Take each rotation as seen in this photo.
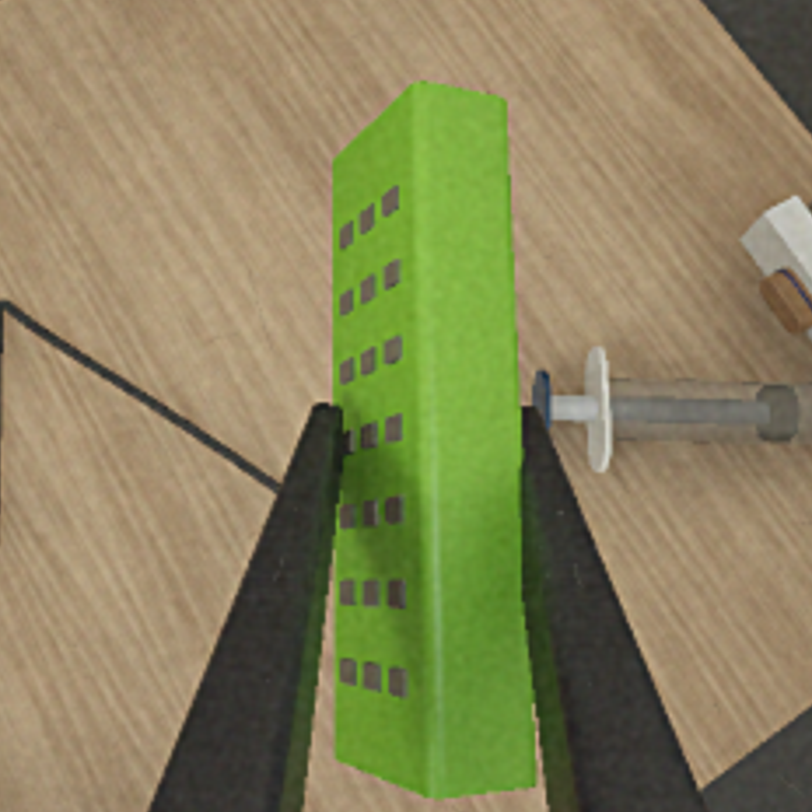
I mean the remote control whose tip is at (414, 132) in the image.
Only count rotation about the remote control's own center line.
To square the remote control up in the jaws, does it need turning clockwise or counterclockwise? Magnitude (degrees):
26° counterclockwise
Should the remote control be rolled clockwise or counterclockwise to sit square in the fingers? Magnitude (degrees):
26° counterclockwise
